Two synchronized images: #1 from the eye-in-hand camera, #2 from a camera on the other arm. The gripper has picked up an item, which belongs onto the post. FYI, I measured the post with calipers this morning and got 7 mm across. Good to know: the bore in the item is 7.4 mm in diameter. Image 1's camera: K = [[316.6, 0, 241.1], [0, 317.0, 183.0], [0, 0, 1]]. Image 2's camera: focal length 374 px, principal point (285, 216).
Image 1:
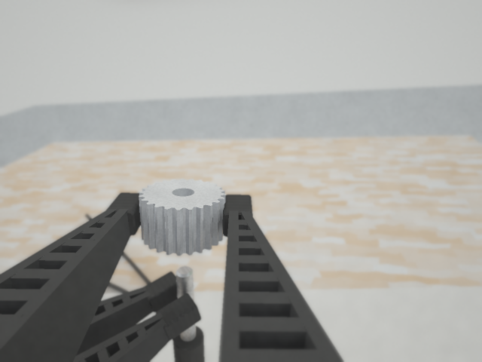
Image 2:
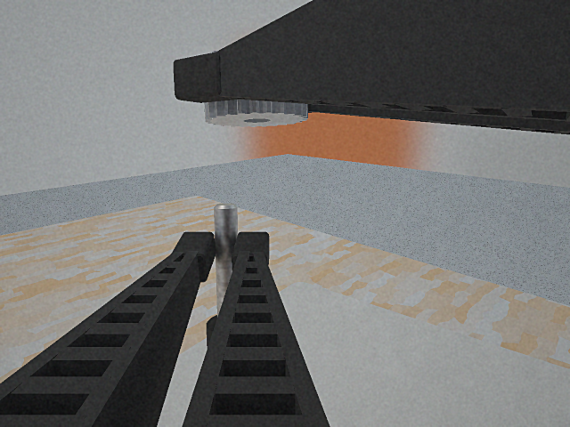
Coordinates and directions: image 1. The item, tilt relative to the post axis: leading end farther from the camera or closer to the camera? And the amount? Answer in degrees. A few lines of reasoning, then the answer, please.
Leading end at (183, 233)
10 mm back along its center line: (183, 207)
If it were straight, that would be at (182, 208)
The difference has a component of 0.8 px farther from the camera
At about 1.37 px/mm, that's 0.8 / 1.37 = 0.6 mm
Its rear end leans asin(0.6 / 10) = 3° that way, so its leading end points closer to the camera
Final answer: 3° closer
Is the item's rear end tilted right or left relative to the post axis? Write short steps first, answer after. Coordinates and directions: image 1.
Leading end at (183, 233)
10 mm back along its center line: (183, 207)
If it were straight, that would be at (182, 208)
The difference has a component of 1.3 px right
At about 3.02 px/mm, that's 1.3 / 3.02 = 0.4 mm
Its rear end leans asin(0.4 / 10) = 2° that way, so its leading end points left
Final answer: right
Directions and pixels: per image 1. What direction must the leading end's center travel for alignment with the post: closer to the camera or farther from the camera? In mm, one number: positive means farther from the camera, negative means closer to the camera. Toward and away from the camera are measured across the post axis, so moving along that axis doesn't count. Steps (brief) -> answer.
Image 1: leading end at (183, 233), post at (184, 269)
Image 2: leading end at (257, 120), post at (225, 204)
Let g be the gap along the axis, d the offset away from image 1's camera, and s the offset to the right in image 1
s ≈ 0.6 mm
In image 1 it looks 12.2 mm out along the axis: 0.79 g + 0.62 d = 12.2
In image 2 it looks 9.3 mm across the axis (right is positive): -0.85 d + 0.53 s = 9.3
Solving: g = 23.7 mm, d = -10.6 mm
Final answer: 10.6
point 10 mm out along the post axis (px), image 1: (183, 249)
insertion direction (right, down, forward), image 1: [-0.02, 0.92, 0.40]
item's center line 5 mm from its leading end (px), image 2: (256, 102)
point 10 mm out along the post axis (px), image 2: (224, 170)
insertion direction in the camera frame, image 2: [0.00, 0.98, 0.18]
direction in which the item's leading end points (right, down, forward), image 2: [0.03, 0.99, 0.12]
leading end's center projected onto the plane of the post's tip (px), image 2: (258, 206)
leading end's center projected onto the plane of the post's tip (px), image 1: (186, 287)
